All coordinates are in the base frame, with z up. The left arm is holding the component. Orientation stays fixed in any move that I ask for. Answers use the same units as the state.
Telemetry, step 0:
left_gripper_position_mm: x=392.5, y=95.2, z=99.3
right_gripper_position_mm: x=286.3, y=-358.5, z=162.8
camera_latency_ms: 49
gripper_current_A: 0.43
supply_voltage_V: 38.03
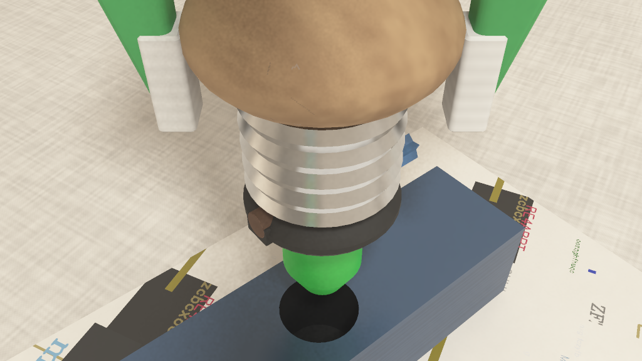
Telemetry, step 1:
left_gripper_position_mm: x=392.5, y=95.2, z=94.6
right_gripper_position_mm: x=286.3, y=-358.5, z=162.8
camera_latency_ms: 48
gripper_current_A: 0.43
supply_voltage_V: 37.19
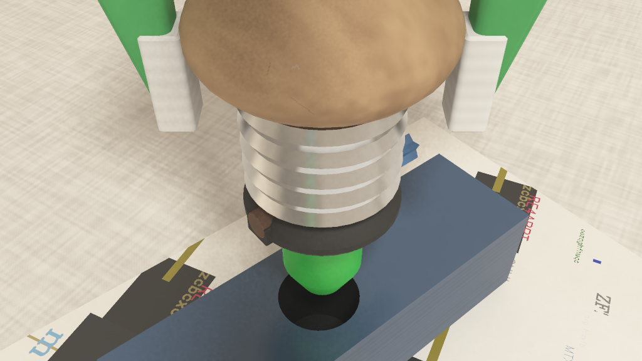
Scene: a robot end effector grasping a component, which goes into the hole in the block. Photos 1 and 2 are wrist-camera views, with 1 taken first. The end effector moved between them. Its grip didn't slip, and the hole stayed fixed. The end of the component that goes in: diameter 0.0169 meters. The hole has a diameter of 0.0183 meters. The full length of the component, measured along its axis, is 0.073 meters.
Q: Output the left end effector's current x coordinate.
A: 392.5 mm
